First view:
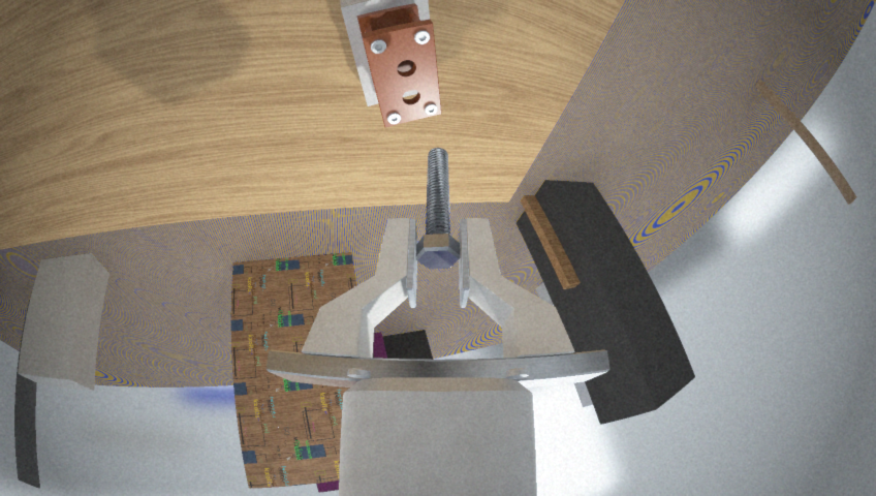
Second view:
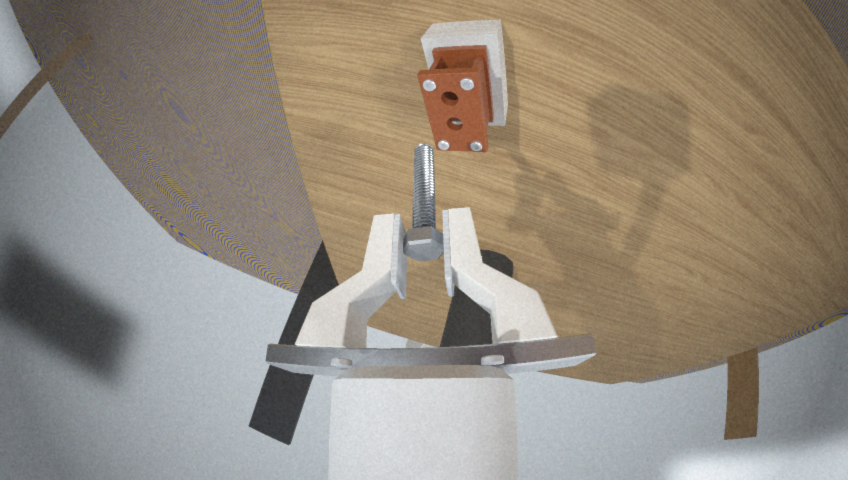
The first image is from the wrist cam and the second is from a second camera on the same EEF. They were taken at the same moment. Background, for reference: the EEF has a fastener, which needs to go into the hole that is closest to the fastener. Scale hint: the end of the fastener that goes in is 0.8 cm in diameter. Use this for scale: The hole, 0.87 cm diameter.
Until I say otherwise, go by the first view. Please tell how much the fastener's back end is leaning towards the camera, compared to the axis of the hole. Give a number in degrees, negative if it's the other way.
5

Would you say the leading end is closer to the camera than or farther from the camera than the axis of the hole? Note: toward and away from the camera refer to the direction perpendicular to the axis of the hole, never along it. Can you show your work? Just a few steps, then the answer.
The first view: leading end at (437, 154), hole at (411, 97)
The second view: leading end at (424, 150), hole at (449, 98)
Let g be the gap along the axis, d the offset away from the first view's camera, and s the offset to the right in the first view
s ≈ 1.0 mm
In the first view it looks 24.4 mm out along the axis: 0.55 g + 0.84 d = 24.4
In the second view it looks 23.1 mm out along the axis: 0.58 g - 0.64 d + 0.51 s = 23.1
Solving: g = 41.2 mm, d = 2.1 mm
Final answer: Farther

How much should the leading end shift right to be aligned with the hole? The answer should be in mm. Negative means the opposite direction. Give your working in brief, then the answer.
Leading end at (437, 154), hole at (411, 97)
Gap along the axis ≈ 41.4 mm
Pushed straight in, it lands at (414, 99)
Its miss has a component of 2.1 px right
Scale that way ≈ 2.12 px/mm
Offset = 2.1 / 2.12 = 1.0 mm
Final answer: -1.0
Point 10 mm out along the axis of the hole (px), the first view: (416, 108)
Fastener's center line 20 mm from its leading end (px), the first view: (437, 192)
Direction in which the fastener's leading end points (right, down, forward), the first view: [0.00, -0.85, 0.53]
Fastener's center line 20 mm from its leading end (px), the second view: (424, 187)
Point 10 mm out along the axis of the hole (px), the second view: (445, 109)
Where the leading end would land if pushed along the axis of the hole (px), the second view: (446, 95)
